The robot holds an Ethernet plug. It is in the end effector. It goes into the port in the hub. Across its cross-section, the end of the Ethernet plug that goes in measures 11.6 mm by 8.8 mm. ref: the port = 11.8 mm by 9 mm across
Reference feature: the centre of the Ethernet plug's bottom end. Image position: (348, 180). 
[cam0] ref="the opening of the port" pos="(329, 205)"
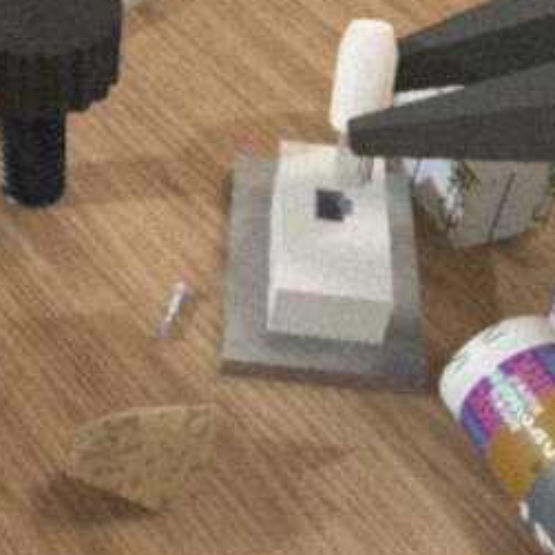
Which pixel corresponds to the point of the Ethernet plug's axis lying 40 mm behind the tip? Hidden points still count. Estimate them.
(371, 29)

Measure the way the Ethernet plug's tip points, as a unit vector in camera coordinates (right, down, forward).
[-0.09, 0.89, 0.45]

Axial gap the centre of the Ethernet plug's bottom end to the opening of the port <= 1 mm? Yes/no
no

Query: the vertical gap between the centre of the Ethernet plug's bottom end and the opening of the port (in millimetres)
11.6 mm

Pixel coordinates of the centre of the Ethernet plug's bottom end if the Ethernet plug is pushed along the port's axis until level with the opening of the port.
(340, 213)

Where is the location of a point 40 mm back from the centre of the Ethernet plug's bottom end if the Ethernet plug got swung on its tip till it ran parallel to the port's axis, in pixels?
(379, 53)

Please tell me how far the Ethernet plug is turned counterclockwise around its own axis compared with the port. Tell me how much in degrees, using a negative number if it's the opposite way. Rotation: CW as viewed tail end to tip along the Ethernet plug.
2

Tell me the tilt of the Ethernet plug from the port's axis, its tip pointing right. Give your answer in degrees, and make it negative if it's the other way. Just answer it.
5

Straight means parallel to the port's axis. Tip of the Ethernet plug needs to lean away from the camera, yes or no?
Yes

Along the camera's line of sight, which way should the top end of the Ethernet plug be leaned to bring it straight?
Toward the camera

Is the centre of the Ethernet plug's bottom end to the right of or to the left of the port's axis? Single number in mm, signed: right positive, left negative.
3.3

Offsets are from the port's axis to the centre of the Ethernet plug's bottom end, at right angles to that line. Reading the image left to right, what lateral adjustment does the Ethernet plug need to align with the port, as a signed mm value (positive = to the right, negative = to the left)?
-3.3 mm

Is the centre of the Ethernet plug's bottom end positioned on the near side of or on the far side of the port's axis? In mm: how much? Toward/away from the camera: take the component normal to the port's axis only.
near side, 2.4 mm
